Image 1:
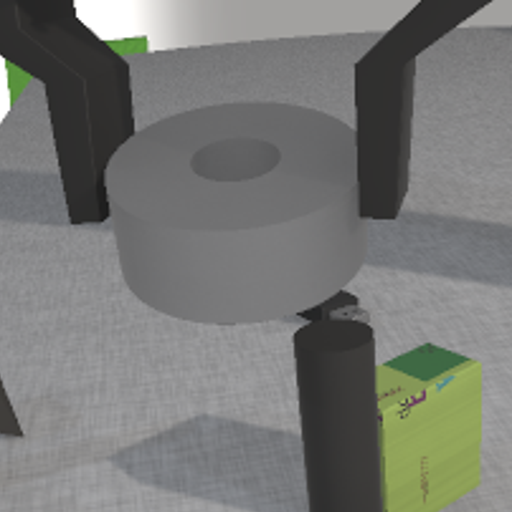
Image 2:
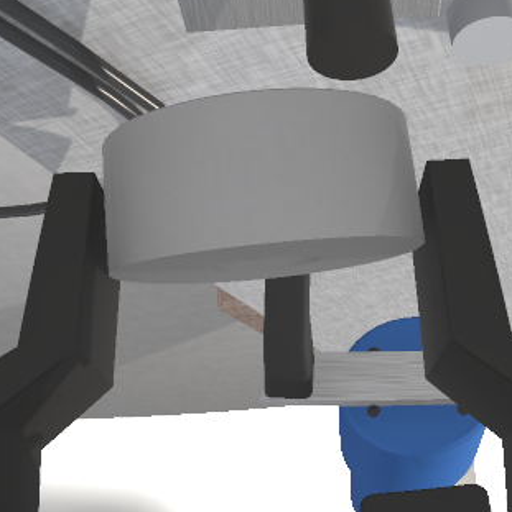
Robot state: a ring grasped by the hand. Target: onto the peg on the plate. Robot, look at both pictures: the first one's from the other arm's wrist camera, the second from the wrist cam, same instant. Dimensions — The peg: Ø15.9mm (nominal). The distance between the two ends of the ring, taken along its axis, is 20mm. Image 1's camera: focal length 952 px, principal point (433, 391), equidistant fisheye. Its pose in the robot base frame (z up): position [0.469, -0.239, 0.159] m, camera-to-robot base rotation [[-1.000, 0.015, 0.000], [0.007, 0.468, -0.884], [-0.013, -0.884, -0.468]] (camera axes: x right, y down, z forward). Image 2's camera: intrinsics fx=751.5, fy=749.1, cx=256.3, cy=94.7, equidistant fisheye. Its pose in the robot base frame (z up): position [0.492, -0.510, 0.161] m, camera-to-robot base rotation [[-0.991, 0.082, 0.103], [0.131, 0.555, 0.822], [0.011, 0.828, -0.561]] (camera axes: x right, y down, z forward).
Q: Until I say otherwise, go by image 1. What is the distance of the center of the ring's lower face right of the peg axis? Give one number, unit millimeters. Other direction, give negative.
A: -16.1
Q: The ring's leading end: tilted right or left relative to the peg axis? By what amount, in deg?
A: left, 1°
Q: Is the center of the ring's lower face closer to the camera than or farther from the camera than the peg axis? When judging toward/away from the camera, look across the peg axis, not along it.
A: farther
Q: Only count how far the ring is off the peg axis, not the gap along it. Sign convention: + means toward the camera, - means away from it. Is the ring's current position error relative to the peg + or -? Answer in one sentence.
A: The error is -.
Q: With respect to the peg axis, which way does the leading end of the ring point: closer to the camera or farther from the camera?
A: farther
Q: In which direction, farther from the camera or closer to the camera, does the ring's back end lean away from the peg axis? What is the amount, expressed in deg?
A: closer, 16°
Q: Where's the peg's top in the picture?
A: (333, 334)
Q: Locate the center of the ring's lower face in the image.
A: (243, 247)
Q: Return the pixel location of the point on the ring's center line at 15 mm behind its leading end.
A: (237, 180)
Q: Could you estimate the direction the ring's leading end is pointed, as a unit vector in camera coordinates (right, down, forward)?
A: [-0.04, 0.73, 0.68]
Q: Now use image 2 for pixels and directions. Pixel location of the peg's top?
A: (352, 54)
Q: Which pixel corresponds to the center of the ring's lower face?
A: (254, 140)
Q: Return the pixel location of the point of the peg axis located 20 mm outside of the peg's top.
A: (363, 155)
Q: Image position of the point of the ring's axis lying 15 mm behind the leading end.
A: (264, 234)
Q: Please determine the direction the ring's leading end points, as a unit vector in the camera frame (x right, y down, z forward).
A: [-0.10, -0.94, 0.33]
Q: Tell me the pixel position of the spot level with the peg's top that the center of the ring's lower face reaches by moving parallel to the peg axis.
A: (253, 52)
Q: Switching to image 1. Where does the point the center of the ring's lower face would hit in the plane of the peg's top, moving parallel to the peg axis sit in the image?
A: (251, 330)
